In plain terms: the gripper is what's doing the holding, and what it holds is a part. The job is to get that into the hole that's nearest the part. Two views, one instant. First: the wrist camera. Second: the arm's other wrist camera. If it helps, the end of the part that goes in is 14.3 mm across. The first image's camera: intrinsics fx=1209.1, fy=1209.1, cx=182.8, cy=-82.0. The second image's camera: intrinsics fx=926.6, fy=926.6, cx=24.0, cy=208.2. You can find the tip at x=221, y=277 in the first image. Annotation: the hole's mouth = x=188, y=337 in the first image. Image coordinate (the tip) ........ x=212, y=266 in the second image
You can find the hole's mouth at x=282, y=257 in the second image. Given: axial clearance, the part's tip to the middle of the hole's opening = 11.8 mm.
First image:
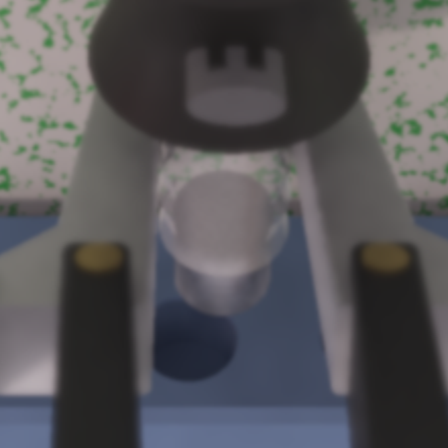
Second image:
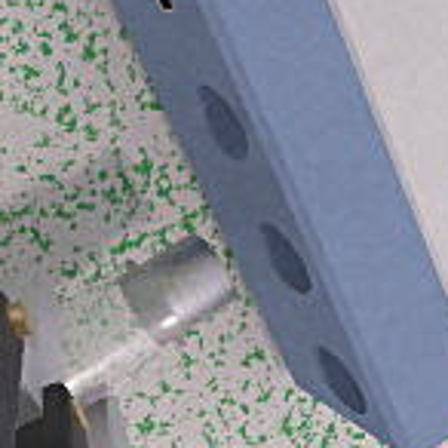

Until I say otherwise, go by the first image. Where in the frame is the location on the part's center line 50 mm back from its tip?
x=229, y=26
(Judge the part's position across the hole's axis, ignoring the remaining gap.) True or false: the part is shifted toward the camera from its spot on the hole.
False
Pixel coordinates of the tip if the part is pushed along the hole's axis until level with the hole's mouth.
x=220, y=324
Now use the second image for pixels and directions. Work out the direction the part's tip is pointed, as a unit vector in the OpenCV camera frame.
[0.85, -0.51, 0.14]
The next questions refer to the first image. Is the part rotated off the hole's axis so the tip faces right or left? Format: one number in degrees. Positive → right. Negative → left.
0
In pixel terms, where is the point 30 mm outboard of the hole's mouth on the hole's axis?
x=188, y=208
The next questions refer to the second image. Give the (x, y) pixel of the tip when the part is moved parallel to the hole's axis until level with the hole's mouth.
x=265, y=232
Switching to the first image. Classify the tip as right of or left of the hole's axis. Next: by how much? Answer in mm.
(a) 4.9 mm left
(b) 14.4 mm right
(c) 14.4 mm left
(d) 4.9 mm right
d
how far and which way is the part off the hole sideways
4.9 mm right
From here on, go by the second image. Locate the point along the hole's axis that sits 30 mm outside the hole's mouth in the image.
x=144, y=346
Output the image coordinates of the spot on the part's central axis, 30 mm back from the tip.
x=71, y=355
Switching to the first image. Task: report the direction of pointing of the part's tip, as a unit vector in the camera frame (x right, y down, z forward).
[0.00, 0.80, 0.60]
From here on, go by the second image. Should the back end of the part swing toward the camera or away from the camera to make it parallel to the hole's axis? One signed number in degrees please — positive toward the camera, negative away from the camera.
0
